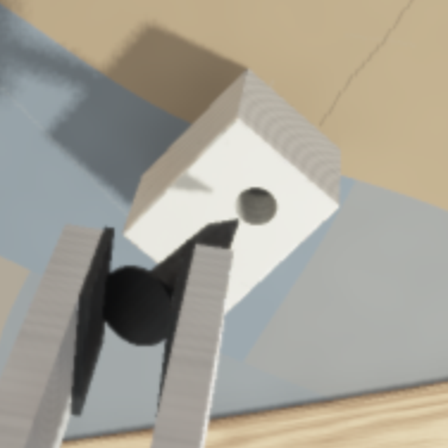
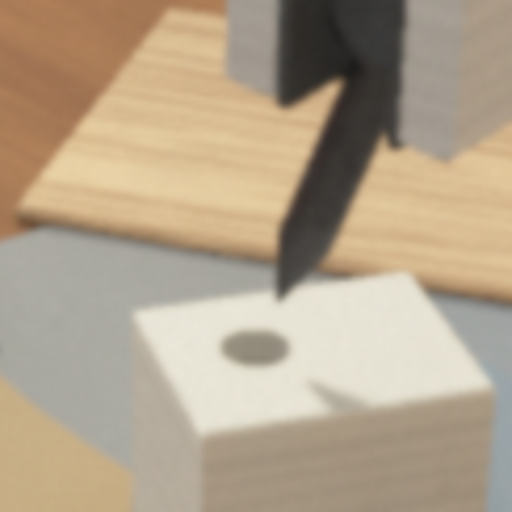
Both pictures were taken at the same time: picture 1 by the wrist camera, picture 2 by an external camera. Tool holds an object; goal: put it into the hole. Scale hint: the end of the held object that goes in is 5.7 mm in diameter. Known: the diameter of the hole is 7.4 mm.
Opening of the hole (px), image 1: (256, 206)
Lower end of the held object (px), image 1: (237, 220)
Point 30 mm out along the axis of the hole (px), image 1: (243, 290)
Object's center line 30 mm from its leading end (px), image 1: (155, 291)
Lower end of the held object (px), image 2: (278, 300)
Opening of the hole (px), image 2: (255, 347)
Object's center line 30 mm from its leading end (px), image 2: (376, 76)
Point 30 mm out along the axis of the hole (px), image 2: (264, 82)
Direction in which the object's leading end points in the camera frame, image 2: [-0.26, 0.69, 0.68]
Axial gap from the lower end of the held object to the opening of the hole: 6.7 mm
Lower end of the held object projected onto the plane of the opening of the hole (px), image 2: (276, 357)
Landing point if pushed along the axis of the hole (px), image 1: (240, 203)
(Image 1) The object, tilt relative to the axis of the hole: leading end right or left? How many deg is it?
Right, 20°
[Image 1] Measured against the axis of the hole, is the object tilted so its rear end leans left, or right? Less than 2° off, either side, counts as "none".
Left
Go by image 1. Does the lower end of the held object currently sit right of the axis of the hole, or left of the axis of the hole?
Left
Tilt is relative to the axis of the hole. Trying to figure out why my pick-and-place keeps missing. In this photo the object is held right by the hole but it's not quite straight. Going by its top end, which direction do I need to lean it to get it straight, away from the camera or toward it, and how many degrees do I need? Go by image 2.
Away from the camera, 13°
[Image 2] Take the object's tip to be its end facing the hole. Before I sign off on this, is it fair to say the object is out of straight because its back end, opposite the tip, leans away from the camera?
No
